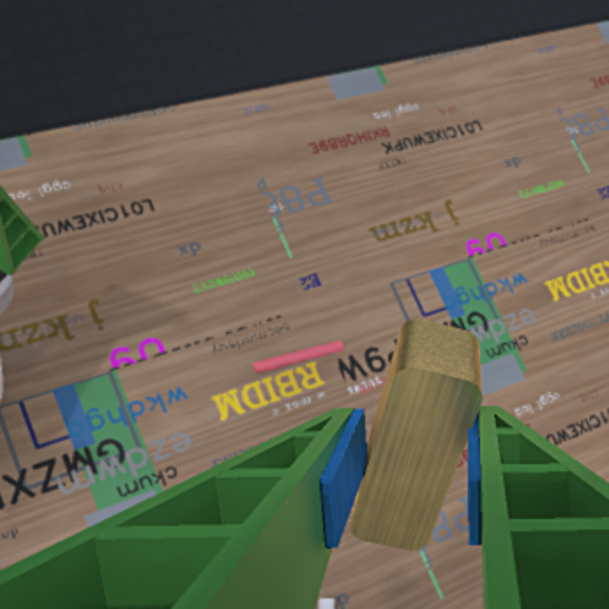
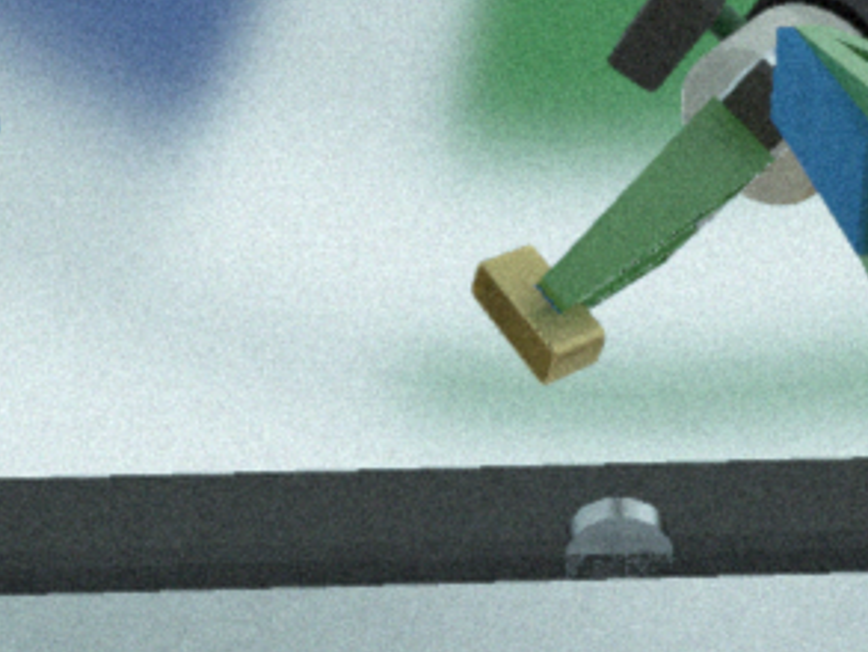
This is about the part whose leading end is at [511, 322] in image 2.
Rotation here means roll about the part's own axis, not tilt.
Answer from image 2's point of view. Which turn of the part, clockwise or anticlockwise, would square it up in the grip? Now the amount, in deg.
18.2 degrees clockwise
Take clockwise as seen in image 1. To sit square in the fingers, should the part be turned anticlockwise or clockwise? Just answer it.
anticlockwise
